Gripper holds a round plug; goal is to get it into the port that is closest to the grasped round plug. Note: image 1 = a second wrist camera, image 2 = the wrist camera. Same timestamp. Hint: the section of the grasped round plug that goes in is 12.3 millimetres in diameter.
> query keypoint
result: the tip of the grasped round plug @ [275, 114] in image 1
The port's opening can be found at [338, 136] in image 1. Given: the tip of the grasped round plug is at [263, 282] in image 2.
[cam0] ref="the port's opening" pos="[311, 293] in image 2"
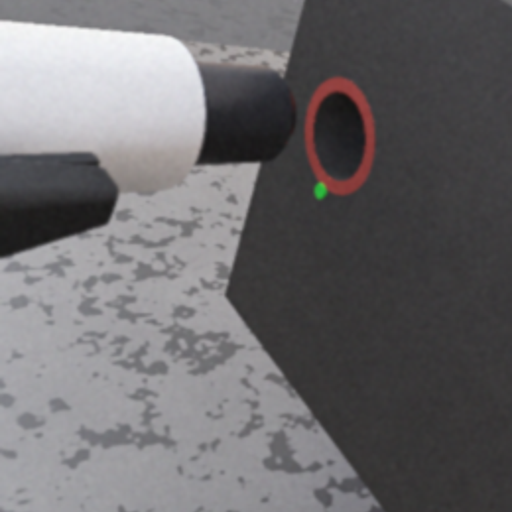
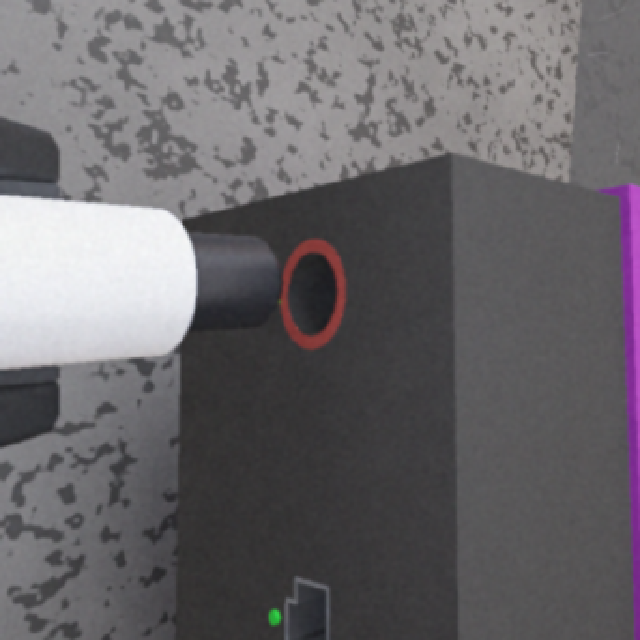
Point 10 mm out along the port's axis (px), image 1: [268, 140]
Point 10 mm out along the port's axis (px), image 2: [245, 291]
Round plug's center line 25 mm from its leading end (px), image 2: [43, 282]
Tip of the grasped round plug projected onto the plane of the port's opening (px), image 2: [325, 285]
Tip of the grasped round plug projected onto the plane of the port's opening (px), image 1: [341, 112]
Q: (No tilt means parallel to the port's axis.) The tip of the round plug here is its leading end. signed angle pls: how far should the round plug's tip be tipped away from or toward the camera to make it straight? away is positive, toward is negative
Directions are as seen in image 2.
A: -4°
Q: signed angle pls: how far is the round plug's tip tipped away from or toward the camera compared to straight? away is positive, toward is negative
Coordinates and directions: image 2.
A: +4°
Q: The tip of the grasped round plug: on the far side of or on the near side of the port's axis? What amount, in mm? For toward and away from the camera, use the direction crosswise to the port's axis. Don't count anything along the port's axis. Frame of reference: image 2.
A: Near side, 3.2 mm
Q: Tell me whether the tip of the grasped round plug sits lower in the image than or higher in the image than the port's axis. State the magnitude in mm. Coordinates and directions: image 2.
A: Higher, 1.3 mm
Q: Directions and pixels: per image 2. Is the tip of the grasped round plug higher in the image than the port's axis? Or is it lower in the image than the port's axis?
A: Higher
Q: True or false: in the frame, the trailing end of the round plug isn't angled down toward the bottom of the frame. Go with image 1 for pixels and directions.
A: True
